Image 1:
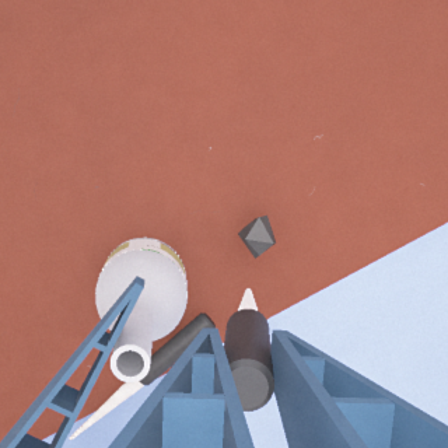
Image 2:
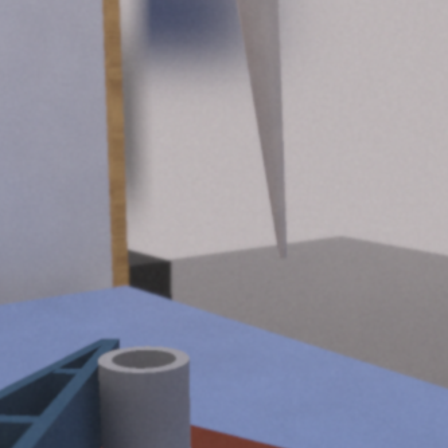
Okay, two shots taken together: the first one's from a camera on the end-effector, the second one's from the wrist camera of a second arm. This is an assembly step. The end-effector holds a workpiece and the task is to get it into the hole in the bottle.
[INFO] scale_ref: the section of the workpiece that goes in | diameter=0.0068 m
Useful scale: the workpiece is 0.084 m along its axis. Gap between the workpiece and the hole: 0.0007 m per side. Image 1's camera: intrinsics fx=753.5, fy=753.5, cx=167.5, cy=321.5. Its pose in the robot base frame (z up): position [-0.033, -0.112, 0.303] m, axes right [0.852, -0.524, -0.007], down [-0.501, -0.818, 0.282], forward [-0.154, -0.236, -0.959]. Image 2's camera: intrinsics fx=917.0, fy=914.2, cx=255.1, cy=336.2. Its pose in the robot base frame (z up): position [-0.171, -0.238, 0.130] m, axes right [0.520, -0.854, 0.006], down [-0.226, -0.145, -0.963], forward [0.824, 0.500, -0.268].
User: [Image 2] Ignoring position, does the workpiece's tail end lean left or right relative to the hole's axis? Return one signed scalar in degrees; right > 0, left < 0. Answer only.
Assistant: -6

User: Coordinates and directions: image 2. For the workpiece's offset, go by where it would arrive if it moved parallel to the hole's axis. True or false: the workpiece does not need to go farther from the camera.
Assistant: True
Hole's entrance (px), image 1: (130, 363)
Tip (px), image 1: (248, 290)
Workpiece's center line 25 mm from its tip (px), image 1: (248, 310)
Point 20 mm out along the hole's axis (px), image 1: (126, 388)
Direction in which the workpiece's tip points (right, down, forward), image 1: [0.11, -0.23, 0.97]
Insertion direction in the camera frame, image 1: [0.01, -0.28, 0.96]
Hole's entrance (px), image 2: (144, 358)
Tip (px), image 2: (283, 257)
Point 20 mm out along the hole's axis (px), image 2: (139, 202)
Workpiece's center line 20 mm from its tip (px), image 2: (271, 133)
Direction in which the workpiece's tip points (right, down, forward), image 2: [0.11, 0.96, 0.27]
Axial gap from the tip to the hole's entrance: 6.5 mm
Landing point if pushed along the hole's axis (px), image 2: (282, 296)
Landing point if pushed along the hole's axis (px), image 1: (246, 285)

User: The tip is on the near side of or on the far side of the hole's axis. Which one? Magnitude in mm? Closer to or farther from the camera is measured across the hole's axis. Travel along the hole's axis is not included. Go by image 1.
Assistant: 21.4 mm to the near side

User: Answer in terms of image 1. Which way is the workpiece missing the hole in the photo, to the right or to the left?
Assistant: It's missing it to the right.

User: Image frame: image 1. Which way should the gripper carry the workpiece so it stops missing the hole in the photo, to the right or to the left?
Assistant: It should carry it to the left.

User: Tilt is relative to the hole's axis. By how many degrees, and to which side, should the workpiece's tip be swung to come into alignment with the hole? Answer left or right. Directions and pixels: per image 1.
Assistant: 6 degrees, left
